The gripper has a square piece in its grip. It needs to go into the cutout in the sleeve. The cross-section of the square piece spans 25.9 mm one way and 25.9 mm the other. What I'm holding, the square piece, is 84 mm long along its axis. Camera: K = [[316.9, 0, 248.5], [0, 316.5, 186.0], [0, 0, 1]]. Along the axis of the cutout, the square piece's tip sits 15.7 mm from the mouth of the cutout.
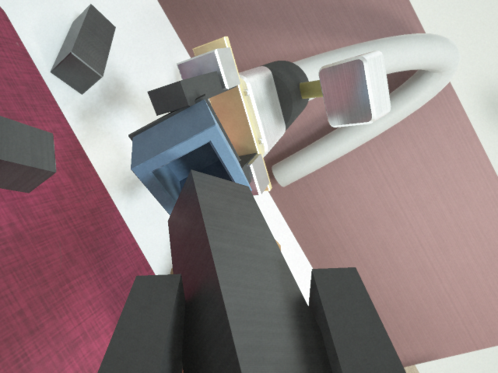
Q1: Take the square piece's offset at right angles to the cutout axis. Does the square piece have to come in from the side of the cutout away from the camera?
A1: Yes
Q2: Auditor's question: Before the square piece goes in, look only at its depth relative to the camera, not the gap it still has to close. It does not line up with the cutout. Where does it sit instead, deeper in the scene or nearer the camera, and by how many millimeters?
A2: Deeper in the scene, 1.4 mm
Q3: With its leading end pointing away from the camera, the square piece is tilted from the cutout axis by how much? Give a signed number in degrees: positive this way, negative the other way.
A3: 1
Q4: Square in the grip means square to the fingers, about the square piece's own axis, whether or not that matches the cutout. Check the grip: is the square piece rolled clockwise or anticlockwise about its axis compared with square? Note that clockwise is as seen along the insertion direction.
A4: Clockwise
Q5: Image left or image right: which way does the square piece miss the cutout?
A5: Image right
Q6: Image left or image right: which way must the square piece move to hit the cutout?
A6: Image left
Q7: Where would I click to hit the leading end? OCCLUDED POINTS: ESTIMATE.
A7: (208, 202)
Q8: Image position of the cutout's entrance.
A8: (196, 181)
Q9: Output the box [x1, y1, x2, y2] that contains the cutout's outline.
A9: [152, 143, 236, 214]
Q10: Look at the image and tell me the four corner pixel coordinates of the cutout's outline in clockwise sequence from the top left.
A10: (152, 173), (209, 143), (236, 188), (185, 214)
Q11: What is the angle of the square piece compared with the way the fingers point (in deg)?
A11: 15
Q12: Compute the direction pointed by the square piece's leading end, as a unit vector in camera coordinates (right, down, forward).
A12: [-0.27, -0.54, 0.80]
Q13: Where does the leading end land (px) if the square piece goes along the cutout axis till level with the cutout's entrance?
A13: (202, 182)
